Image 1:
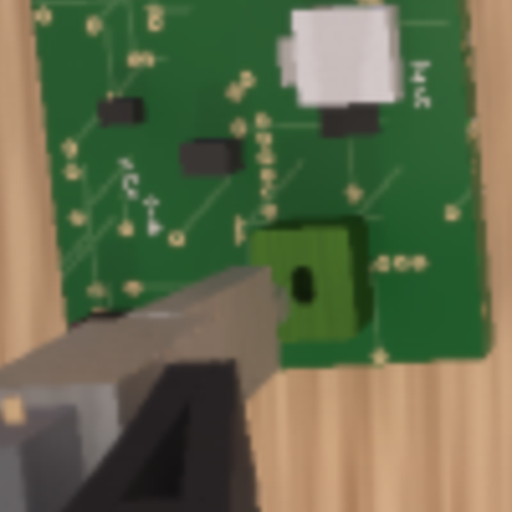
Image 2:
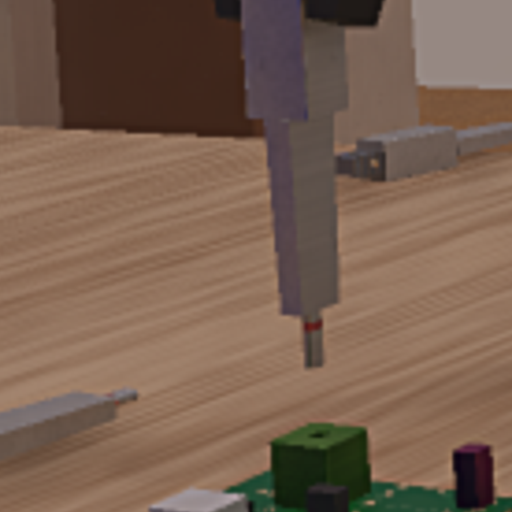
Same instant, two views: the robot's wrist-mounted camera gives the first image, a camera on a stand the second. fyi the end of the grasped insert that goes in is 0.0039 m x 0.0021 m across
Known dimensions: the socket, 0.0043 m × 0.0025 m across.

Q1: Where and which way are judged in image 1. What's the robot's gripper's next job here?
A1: It's lined up and straight, so guide it straight in.
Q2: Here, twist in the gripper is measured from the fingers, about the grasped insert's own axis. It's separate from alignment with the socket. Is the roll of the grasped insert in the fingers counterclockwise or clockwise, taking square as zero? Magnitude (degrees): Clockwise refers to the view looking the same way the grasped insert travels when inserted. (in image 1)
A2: Hard to tell from this view: probably between 7 degrees clockwise and 27 degrees counterclockwise. I'd look again from closer, or from another side.
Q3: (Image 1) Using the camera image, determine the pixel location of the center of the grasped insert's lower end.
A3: (278, 302)
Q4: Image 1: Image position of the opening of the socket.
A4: (303, 285)
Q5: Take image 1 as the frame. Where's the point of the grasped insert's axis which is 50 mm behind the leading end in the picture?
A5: (118, 413)
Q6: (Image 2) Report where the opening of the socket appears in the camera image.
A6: (318, 434)
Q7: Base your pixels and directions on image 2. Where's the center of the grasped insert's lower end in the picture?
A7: (314, 366)
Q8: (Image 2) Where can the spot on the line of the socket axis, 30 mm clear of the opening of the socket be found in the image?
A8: (306, 241)
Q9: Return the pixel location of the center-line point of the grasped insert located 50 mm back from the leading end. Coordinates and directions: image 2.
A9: (294, 42)
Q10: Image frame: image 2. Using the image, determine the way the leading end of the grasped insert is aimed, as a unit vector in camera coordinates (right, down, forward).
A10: [0.06, 1.00, 0.06]
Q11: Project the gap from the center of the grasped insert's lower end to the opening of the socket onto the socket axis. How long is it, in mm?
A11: 11 mm
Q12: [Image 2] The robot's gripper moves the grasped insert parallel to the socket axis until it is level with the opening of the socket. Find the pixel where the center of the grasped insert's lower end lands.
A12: (319, 434)
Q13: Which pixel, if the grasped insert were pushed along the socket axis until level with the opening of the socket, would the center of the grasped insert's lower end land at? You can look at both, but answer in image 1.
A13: (303, 285)
